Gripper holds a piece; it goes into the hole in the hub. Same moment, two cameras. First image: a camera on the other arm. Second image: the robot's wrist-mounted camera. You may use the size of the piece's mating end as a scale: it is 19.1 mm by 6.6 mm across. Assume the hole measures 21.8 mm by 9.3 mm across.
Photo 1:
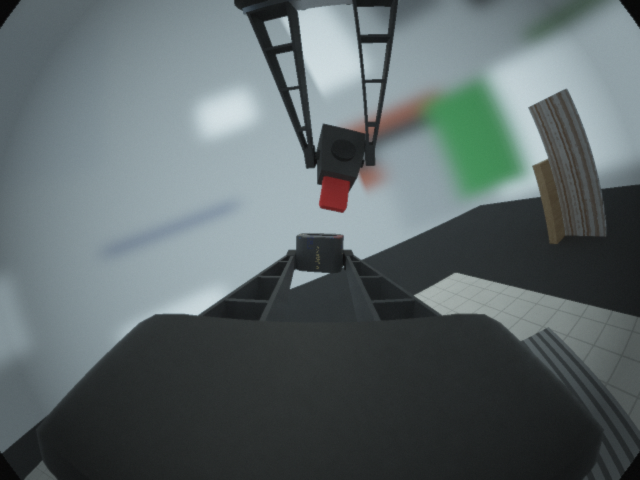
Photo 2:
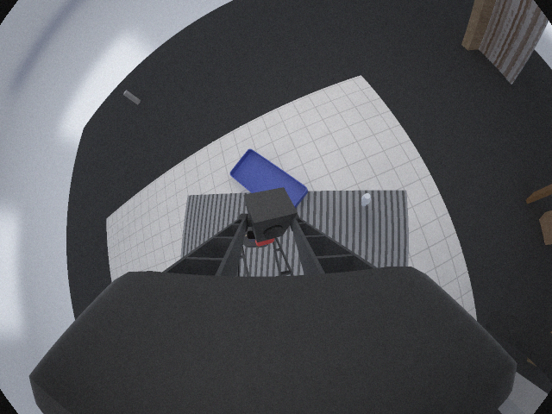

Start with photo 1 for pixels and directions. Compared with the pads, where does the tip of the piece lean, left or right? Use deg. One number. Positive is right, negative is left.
-6

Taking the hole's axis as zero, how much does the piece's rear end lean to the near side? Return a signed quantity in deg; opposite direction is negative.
-25

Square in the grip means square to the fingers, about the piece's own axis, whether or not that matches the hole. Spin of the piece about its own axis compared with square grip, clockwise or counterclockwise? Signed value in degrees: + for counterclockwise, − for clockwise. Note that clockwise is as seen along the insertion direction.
+19

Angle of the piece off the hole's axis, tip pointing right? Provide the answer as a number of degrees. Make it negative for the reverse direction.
-7

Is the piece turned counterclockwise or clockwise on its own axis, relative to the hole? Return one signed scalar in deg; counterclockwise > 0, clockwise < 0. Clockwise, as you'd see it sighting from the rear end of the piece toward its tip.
+16

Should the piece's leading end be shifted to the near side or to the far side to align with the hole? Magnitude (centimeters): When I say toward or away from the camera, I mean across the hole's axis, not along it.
1.12 cm to the far side

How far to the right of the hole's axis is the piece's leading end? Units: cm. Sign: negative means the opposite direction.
+0.69

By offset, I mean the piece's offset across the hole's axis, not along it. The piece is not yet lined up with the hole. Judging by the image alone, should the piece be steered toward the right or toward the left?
Toward the left
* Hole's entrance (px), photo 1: (321, 235)
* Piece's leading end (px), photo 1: (332, 209)
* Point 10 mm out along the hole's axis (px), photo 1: (322, 221)
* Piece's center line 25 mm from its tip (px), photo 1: (336, 178)
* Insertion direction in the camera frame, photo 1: [-0.02, 0.99, 0.13]
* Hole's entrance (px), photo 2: (256, 234)
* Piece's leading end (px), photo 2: (264, 242)
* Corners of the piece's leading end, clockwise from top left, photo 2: (256, 242), (271, 238), (273, 242), (257, 246)
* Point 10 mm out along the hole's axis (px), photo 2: (256, 233)
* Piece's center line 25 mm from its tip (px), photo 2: (266, 229)
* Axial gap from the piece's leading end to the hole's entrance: 1.89 cm
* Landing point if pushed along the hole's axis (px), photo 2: (264, 243)
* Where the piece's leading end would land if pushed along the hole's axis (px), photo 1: (331, 237)
